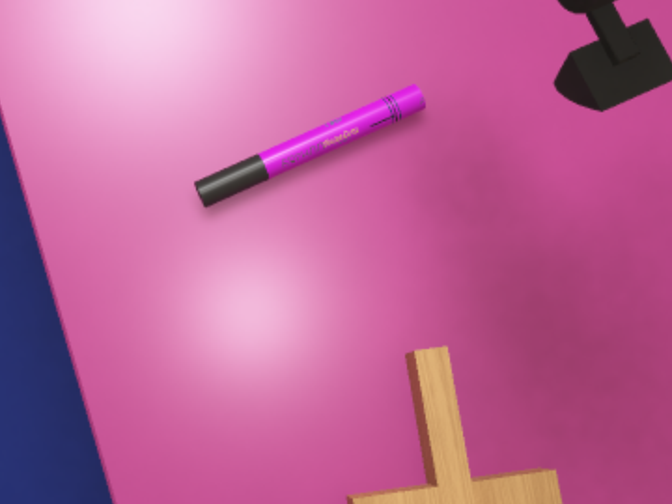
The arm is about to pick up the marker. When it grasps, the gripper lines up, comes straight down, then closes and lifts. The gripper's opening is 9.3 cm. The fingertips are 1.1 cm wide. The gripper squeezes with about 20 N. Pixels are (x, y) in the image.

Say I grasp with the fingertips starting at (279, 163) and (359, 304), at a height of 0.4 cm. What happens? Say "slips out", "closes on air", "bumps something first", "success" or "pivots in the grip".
bumps something first
